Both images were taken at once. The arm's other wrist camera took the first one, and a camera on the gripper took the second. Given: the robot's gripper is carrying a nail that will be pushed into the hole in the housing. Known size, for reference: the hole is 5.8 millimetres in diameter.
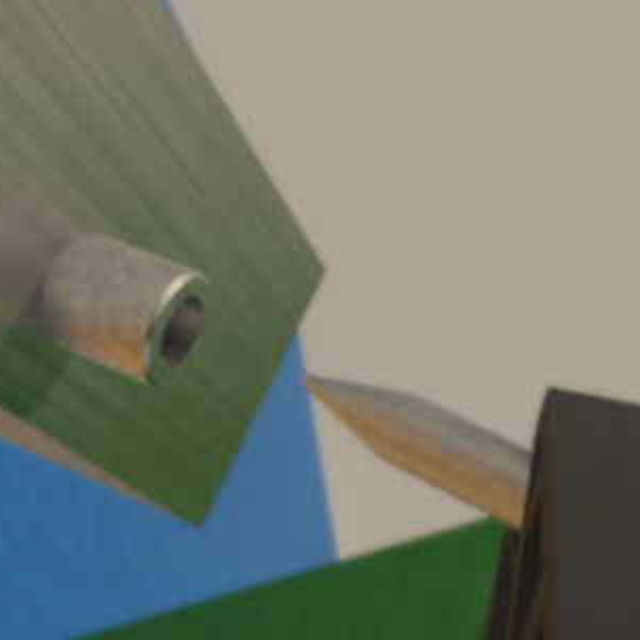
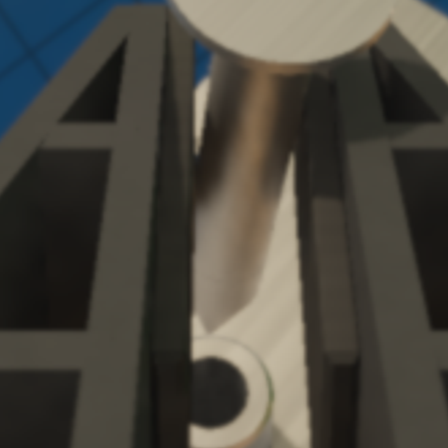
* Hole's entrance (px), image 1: (181, 331)
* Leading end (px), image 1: (303, 378)
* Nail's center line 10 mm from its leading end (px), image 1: (420, 437)
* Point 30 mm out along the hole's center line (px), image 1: (543, 476)
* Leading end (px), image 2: (209, 328)
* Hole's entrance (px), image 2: (210, 392)
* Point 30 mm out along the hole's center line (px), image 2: (208, 193)
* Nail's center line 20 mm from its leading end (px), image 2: (237, 187)
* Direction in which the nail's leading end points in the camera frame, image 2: [-0.09, 0.61, 0.79]
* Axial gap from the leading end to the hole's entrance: 10.7 mm
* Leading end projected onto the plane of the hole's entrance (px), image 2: (210, 390)
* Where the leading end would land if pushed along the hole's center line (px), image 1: (183, 330)

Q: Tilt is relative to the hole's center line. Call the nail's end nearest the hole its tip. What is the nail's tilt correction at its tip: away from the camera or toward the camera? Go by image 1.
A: The tip needs 2° away from the camera.

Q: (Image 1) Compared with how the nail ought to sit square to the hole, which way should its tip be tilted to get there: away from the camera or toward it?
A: Away from the camera
